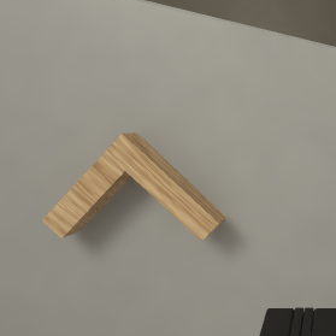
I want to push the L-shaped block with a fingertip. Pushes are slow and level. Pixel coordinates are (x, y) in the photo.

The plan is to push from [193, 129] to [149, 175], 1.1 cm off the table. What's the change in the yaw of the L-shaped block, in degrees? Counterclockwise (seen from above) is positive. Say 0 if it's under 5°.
0
